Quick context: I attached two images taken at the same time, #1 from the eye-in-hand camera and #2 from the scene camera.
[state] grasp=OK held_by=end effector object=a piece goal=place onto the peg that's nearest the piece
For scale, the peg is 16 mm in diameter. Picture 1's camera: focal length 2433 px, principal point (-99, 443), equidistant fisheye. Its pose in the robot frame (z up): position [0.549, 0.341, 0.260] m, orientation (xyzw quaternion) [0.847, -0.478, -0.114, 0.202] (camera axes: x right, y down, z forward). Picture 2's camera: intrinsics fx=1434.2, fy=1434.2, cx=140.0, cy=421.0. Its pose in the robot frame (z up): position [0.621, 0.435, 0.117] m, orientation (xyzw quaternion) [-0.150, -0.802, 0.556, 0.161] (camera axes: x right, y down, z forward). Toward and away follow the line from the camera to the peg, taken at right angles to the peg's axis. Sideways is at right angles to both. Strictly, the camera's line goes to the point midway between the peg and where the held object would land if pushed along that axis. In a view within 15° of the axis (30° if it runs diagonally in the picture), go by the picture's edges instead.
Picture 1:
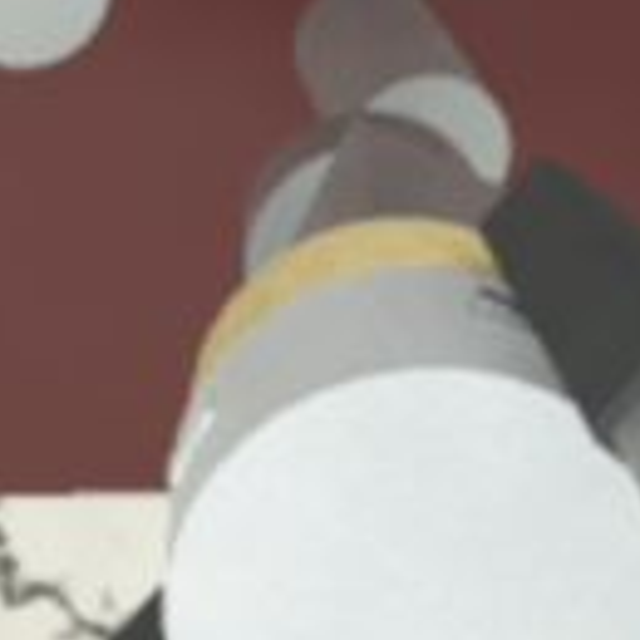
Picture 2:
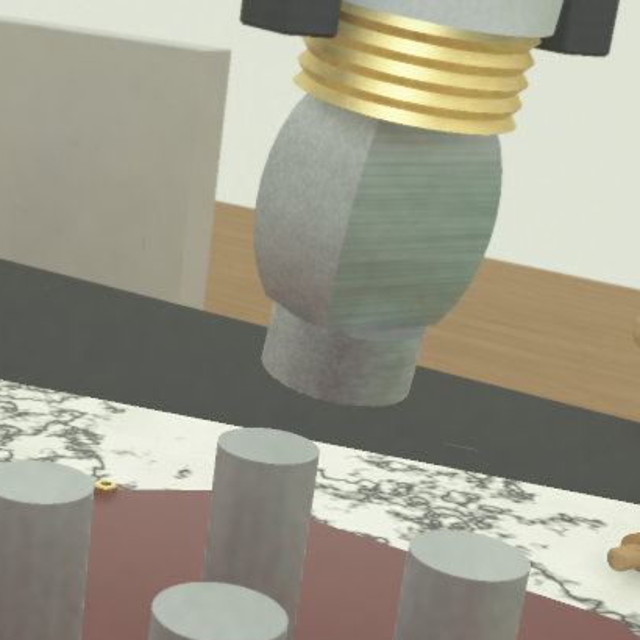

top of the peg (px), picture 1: (429, 153)
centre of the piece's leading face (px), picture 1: (368, 227)
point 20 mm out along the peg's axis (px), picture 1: (473, 230)
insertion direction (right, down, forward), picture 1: [0.00, -0.45, 0.89]
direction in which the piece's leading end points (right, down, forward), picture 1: [0.12, -0.42, 0.90]
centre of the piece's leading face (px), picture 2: (334, 374)
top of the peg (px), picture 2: (268, 445)
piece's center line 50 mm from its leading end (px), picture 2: (418, 44)
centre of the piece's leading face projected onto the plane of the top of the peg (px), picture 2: (323, 455)
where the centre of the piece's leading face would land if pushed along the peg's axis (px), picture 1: (344, 176)
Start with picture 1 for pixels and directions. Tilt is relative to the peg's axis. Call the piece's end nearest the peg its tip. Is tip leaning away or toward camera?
away
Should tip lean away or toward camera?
toward
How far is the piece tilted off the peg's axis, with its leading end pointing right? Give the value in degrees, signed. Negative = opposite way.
5
